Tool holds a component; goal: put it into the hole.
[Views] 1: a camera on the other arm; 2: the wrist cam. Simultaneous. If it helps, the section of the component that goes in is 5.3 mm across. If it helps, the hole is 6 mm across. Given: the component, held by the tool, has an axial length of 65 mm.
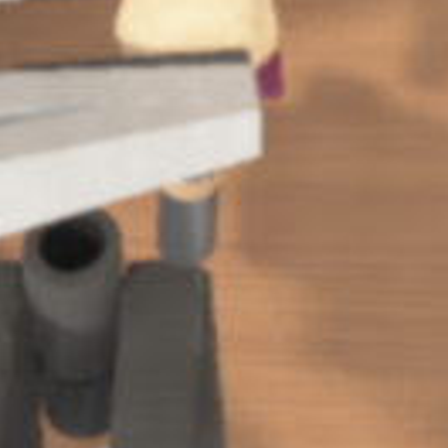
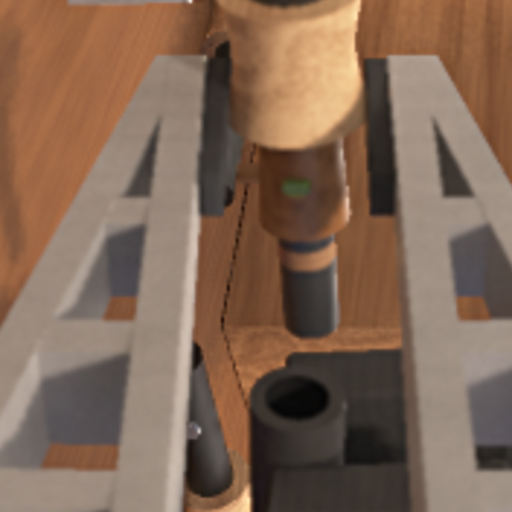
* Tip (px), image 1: (186, 244)
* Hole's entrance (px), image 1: (72, 243)
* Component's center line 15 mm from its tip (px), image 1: (192, 114)
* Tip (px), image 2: (311, 323)
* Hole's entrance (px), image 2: (297, 398)
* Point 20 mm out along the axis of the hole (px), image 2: (301, 225)
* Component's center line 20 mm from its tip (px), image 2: (299, 146)
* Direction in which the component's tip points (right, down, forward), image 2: [0.06, 0.88, 0.47]
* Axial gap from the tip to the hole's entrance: 0.4 mm
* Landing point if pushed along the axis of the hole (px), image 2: (311, 326)
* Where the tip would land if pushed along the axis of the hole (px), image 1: (186, 247)
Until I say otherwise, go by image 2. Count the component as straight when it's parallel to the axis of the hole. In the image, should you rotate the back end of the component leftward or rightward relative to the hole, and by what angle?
Rightward, 4°
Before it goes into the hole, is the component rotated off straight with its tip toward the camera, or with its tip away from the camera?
It's rotated with its tip toward the camera.
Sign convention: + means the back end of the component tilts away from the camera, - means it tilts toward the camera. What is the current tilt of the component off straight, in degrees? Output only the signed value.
+3
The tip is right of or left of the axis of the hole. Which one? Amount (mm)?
1.1 mm right
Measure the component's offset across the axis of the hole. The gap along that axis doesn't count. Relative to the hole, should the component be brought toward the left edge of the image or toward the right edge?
It should be brought toward the left edge.
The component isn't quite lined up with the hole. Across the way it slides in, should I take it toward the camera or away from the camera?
toward
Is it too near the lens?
No
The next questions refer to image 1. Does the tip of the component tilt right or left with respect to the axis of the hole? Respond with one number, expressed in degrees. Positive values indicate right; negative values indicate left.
-3
